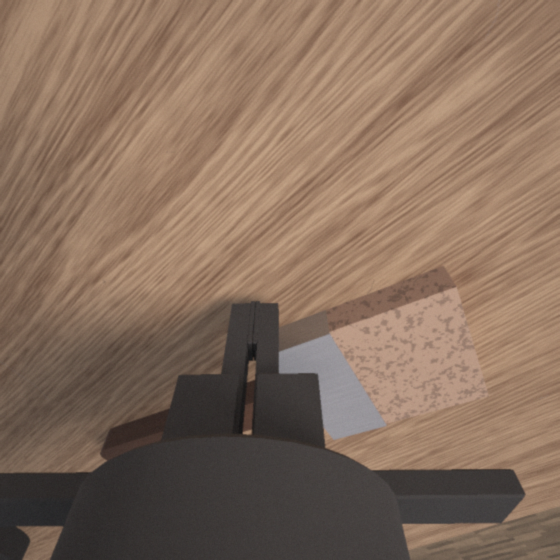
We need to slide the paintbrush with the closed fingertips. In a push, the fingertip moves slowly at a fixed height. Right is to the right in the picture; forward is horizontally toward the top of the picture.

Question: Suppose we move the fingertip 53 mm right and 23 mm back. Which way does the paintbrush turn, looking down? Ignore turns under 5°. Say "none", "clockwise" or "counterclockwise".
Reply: clockwise
